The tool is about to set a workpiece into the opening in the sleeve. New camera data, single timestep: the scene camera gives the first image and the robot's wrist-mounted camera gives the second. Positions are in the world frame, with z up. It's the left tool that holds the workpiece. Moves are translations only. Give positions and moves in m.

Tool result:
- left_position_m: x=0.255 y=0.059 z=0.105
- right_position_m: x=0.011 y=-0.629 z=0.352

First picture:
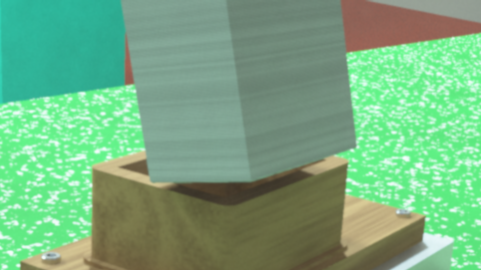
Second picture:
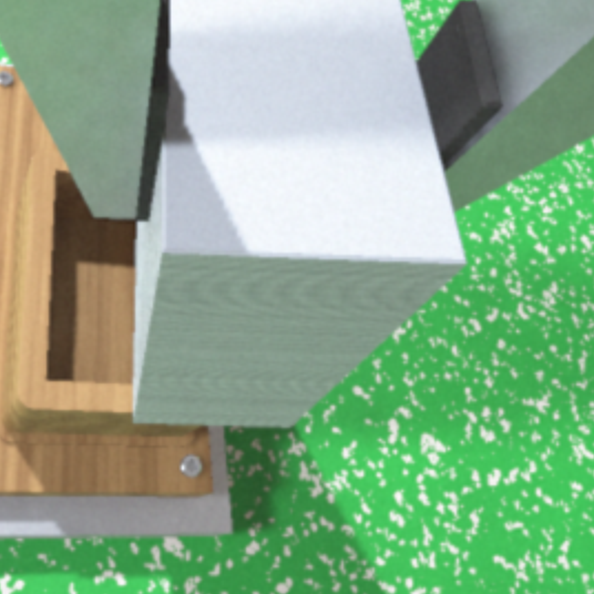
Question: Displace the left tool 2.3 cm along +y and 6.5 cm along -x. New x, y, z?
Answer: x=0.190 y=0.082 z=0.105

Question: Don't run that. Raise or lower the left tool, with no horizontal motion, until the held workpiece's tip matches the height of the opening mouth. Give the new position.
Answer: x=0.255 y=0.059 z=0.100
